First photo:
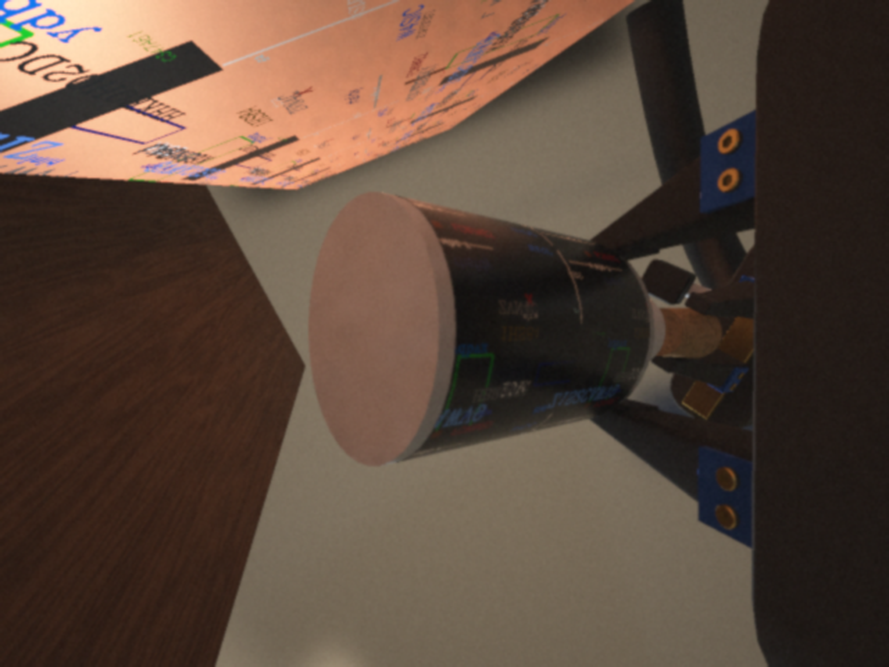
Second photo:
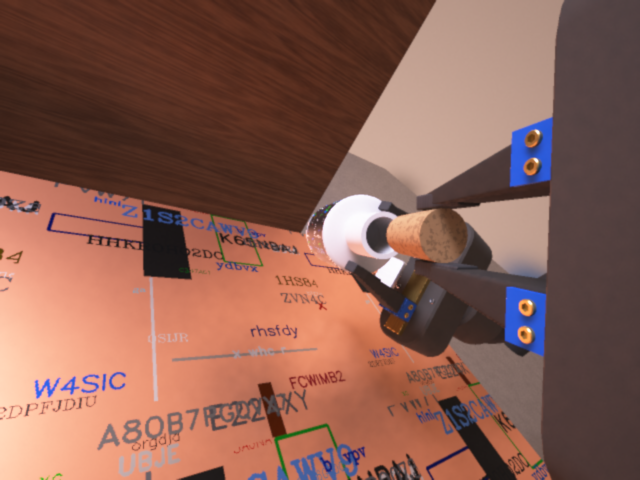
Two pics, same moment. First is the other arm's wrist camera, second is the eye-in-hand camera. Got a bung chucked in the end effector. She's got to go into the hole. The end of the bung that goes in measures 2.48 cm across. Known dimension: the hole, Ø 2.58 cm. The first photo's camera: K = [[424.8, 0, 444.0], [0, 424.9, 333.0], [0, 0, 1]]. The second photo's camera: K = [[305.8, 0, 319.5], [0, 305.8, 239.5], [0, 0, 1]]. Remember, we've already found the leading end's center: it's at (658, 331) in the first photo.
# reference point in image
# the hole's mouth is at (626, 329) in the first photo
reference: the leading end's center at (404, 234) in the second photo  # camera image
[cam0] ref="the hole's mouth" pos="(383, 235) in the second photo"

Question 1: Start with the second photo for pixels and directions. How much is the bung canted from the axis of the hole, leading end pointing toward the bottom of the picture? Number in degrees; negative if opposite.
0

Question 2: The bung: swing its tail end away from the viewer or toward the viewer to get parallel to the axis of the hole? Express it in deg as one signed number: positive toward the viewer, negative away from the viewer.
2

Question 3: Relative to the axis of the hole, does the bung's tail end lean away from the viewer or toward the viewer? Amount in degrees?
away, 2°
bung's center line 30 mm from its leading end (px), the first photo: (687, 332)
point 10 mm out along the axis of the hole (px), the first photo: (638, 329)
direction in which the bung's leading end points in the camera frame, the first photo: [-0.81, -0.01, -0.59]
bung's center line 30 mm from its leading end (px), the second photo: (435, 235)
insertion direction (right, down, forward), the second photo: [-0.20, -0.03, 0.98]
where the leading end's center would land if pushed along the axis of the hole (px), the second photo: (384, 234)
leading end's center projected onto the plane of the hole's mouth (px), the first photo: (626, 331)
